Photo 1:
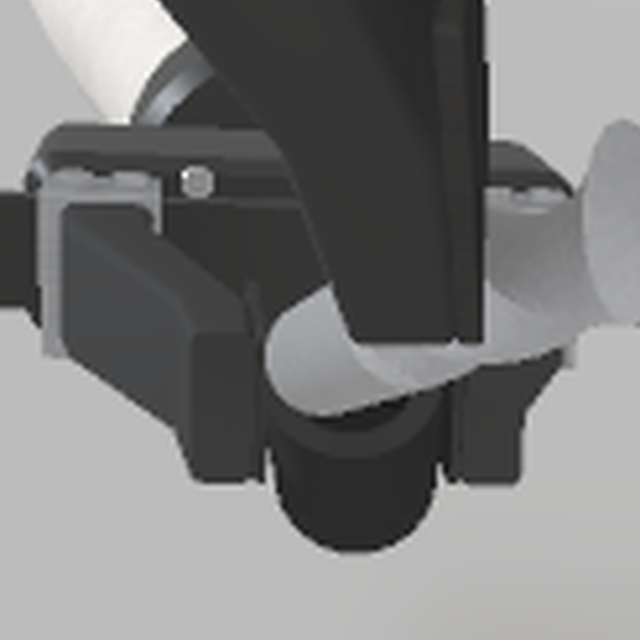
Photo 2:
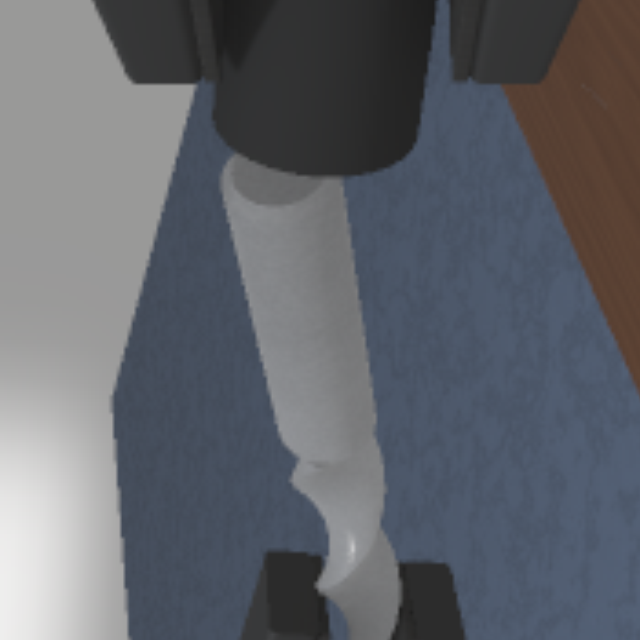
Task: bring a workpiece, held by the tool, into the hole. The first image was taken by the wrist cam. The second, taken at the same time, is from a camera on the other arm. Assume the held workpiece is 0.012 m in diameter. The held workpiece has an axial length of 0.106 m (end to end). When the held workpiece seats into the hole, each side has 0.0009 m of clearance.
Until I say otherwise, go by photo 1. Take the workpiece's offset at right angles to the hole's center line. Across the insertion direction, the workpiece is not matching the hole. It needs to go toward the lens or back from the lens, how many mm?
Back from the lens, 1 mm.

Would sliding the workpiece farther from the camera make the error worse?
No

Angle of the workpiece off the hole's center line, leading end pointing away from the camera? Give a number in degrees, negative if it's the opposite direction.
18

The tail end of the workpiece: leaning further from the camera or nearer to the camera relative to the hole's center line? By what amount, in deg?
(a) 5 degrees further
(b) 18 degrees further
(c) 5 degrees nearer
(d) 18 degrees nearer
d

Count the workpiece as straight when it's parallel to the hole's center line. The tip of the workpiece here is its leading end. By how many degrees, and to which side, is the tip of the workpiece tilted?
10° to the left

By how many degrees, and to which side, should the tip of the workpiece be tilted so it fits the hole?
10° to the right

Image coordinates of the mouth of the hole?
(351, 370)

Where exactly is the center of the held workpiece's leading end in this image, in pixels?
(321, 358)

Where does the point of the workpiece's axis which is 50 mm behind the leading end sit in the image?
(422, 313)

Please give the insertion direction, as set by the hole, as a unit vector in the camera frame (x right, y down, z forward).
[-0.10, 0.28, 0.95]

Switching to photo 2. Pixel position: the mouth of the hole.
(315, 122)

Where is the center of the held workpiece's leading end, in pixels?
(279, 169)

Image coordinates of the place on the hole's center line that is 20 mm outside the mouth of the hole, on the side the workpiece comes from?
(298, 289)

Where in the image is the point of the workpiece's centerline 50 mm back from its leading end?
(329, 435)

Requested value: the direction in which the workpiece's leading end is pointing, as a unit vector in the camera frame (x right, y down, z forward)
[-0.10, -0.65, -0.75]

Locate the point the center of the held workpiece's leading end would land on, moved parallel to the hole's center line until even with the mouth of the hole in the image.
(284, 114)

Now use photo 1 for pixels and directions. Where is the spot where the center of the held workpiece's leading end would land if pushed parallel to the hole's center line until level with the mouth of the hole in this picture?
(322, 380)
